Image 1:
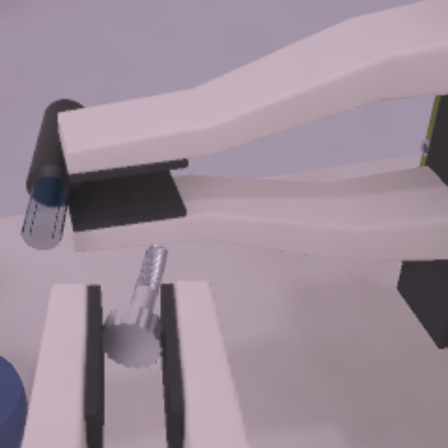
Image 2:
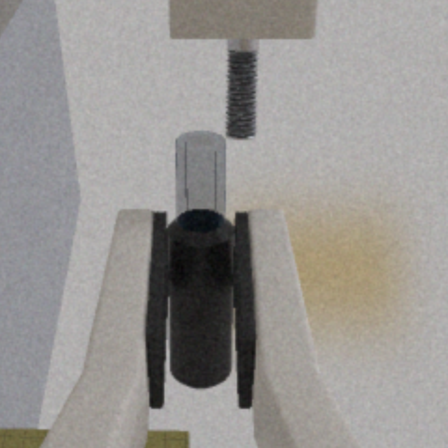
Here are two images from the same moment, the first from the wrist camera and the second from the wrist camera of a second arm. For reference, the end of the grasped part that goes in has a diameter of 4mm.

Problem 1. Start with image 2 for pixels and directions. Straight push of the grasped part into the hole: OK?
No. Tilt the grasped part's tail end 9° toward the camera, pivoting on its tip. Shift the grasped part 5.4 mm left and 22.0 mm away from the camera. Then push it straight in.
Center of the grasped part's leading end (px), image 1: [157, 252]
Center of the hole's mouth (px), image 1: [41, 234]
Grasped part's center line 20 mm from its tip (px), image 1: [133, 334]
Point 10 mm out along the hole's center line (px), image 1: [34, 269]
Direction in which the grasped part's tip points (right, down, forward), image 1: [0.23, -0.54, 0.81]
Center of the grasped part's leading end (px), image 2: [240, 136]
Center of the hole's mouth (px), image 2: [200, 140]
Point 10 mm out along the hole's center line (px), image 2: [200, 79]
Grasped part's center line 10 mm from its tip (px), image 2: [242, 56]
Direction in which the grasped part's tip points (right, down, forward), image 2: [-0.01, 0.98, 0.20]
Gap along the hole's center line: 10.4 mm
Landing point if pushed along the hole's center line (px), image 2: [239, 211]
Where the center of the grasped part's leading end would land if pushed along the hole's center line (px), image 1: [158, 215]
